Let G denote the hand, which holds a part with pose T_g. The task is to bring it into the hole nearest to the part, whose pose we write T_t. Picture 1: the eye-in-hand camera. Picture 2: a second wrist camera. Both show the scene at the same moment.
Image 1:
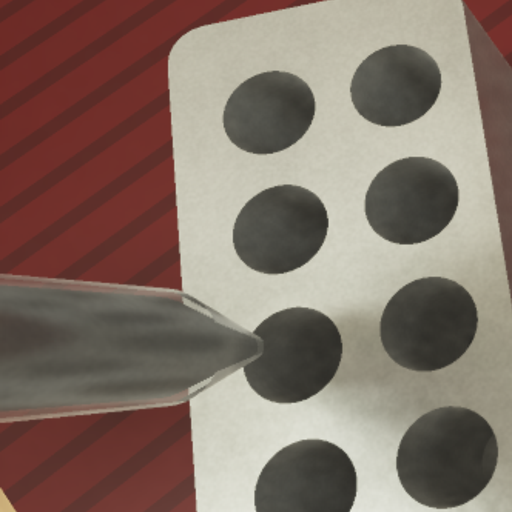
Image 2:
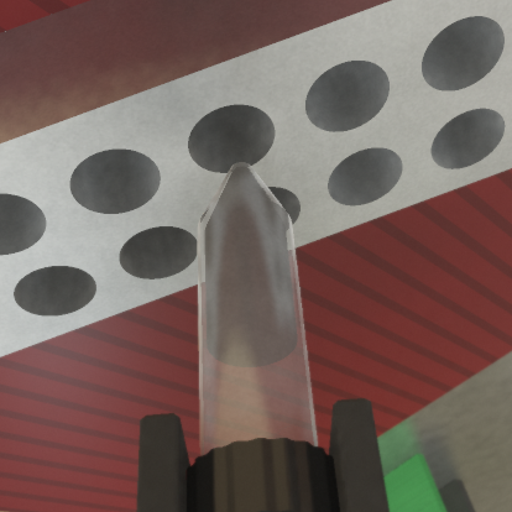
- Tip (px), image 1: (251, 346)
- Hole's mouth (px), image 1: (292, 354)
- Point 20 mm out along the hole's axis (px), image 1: (185, 330)
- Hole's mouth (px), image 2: (232, 140)
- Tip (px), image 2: (241, 170)
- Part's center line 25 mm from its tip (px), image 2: (248, 277)
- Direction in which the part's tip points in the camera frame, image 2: [-0.10, -0.77, 0.64]
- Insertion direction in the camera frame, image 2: [-0.28, -0.75, 0.60]
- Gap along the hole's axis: 8.4 mm
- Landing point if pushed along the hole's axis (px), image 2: (230, 139)
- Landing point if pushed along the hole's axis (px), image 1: (291, 355)
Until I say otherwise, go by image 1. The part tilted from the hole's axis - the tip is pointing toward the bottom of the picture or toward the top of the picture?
Up
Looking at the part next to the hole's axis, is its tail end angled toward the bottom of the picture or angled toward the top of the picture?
Down
